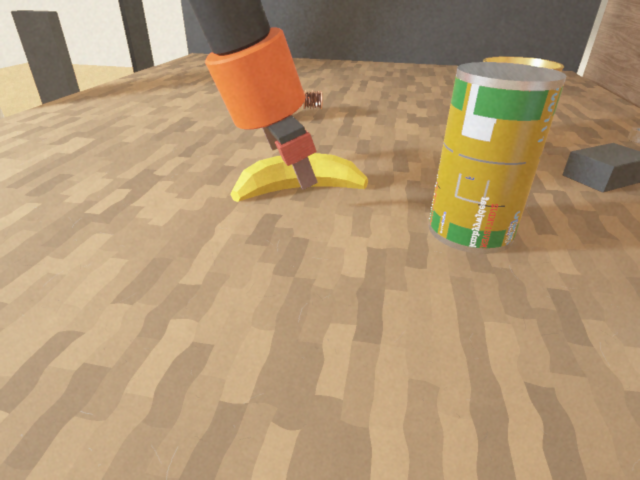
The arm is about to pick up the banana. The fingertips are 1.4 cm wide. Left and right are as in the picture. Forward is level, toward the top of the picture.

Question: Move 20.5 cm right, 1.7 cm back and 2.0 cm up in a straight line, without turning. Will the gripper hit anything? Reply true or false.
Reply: true
